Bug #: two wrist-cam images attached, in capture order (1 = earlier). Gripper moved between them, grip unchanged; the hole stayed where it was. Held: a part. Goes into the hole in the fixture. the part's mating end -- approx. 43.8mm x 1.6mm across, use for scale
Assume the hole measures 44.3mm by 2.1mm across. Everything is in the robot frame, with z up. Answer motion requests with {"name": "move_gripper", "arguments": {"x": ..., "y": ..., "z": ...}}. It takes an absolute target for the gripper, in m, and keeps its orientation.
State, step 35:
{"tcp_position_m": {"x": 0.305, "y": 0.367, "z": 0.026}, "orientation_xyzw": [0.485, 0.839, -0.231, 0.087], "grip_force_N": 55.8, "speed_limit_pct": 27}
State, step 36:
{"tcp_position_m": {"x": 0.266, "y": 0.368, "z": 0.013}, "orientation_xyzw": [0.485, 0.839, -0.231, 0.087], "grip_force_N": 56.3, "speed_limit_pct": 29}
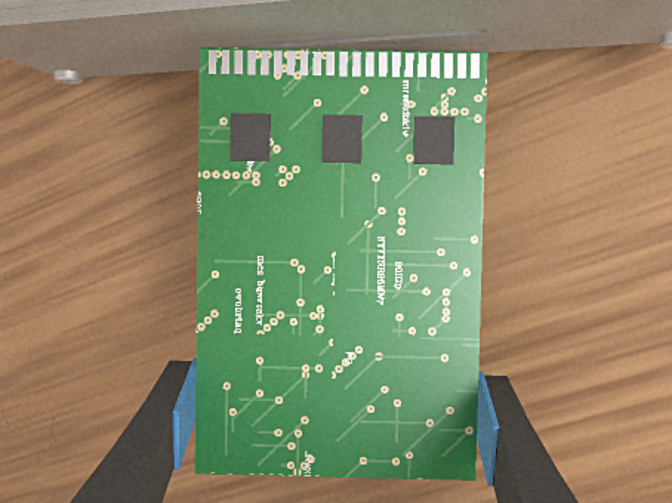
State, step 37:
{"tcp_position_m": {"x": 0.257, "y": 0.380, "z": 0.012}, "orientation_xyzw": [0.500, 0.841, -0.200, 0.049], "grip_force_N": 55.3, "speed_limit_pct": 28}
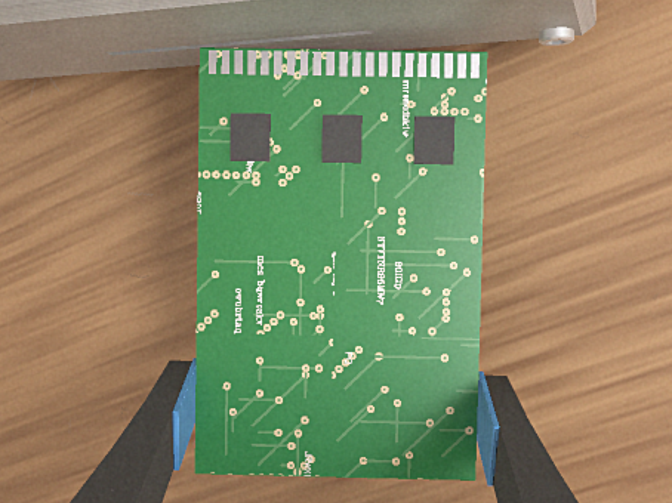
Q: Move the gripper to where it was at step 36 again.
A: {"name": "move_gripper", "arguments": {"x": 0.266, "y": 0.368, "z": 0.013}}
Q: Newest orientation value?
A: [0.500, 0.841, -0.200, 0.049]
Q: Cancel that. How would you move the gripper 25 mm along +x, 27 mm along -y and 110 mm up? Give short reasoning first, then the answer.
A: Now at {"x": 0.257, "y": 0.380, "z": 0.012}
Move by {"x": 0.025, "y": -0.027, "z": 0.110}
x: 0.257 + 0.025 = 0.282
y: 0.380 - 0.027 = 0.353
z: 0.012 + 0.110 = 0.122
Answer: {"name": "move_gripper", "arguments": {"x": 0.282, "y": 0.353, "z": 0.122}}
